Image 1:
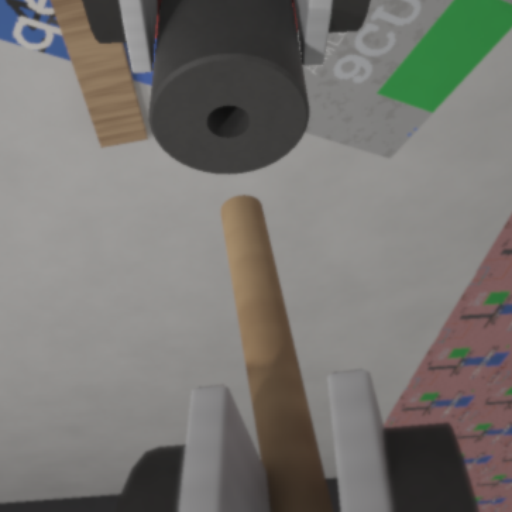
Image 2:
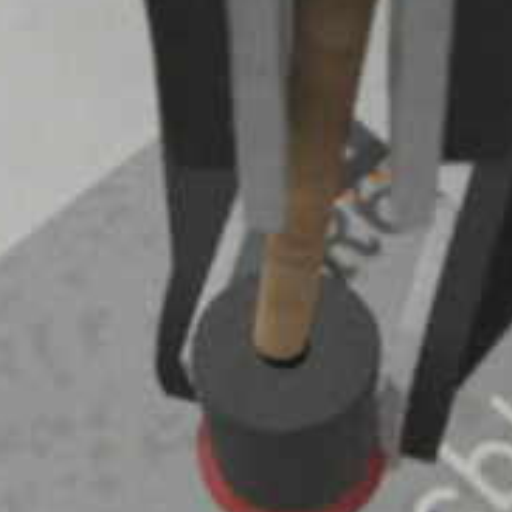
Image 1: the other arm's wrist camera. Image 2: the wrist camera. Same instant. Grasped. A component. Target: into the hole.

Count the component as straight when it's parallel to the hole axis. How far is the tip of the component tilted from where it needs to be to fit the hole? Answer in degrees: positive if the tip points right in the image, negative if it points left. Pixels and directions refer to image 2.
-7.0°
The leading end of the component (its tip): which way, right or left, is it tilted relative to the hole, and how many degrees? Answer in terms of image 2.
Left, 7.0°
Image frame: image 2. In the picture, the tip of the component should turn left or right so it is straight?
right
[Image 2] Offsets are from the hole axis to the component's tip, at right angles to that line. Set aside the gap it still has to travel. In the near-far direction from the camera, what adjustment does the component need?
Move it farther from the camera.
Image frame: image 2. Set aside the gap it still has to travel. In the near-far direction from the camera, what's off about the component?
It's too near the camera.
